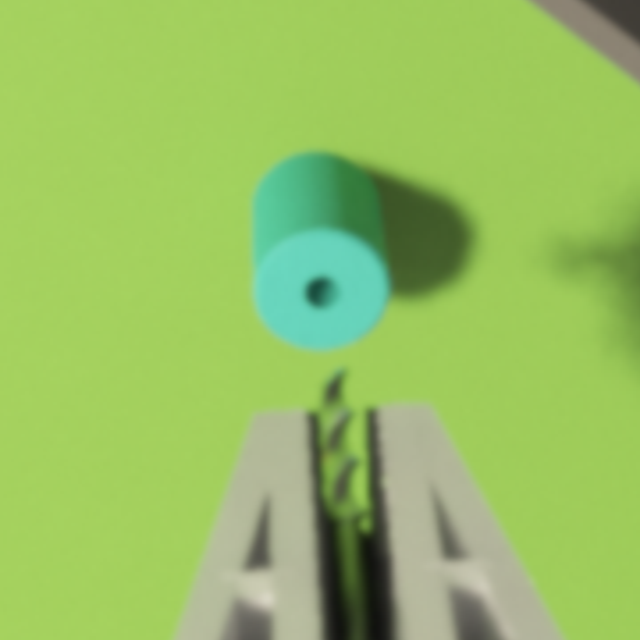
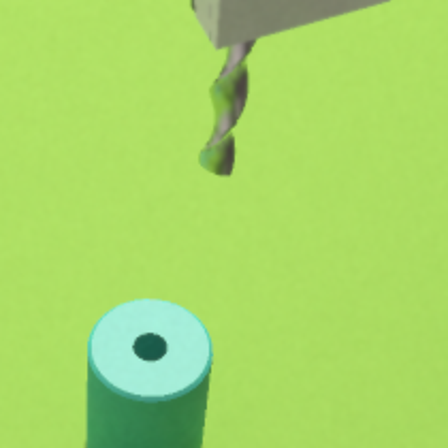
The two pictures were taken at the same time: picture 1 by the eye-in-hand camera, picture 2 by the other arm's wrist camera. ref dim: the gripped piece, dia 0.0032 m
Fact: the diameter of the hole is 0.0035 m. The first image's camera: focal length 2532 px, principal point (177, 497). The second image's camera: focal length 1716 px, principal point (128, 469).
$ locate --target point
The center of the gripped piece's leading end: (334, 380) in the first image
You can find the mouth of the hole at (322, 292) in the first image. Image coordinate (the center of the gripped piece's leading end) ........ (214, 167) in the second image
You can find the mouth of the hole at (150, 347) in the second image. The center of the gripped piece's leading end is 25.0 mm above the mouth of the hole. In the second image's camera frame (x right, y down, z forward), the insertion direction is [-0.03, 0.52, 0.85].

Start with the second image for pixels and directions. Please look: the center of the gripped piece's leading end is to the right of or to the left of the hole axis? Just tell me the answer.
right
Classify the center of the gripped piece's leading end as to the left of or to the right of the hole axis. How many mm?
4.5 mm right
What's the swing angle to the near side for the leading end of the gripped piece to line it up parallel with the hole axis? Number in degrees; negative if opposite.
-2
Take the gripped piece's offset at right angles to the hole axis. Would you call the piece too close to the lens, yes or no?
No
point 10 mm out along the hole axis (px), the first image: (326, 345)
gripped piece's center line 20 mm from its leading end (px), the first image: (344, 497)
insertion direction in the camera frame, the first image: [0.01, -0.54, 0.84]
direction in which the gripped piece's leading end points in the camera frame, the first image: [0.01, -0.48, 0.88]
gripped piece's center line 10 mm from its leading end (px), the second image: (230, 84)
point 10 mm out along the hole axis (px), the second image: (154, 285)
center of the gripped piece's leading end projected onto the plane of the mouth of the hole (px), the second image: (197, 334)
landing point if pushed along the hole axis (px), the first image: (323, 244)
